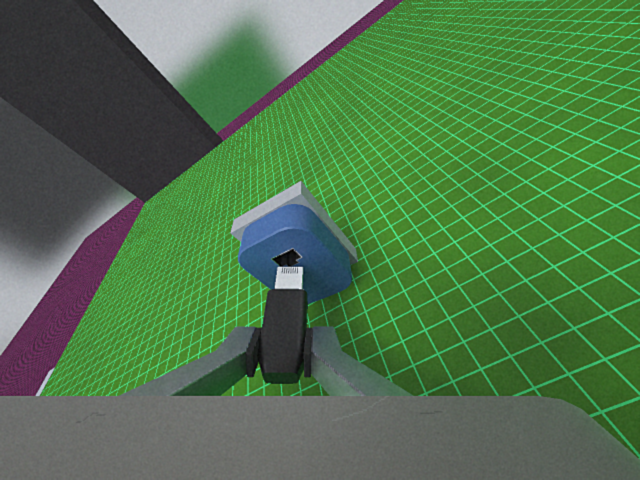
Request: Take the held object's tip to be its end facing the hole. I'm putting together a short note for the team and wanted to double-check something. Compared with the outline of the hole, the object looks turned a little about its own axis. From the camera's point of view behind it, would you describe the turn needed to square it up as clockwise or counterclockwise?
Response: Counterclockwise

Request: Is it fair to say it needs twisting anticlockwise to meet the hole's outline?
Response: Yes

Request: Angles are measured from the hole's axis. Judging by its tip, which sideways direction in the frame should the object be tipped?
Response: Left

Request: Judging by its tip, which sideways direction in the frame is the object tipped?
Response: Right

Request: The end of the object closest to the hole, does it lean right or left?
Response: It leans right.

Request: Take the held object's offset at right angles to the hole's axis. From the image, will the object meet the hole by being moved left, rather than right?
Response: Yes

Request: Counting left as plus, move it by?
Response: 2.2 mm

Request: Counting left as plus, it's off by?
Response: -2.2 mm

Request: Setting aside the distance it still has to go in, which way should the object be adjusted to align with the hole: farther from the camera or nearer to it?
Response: Nearer

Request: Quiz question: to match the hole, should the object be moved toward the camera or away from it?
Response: Toward it

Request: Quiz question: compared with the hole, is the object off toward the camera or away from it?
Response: Away from it
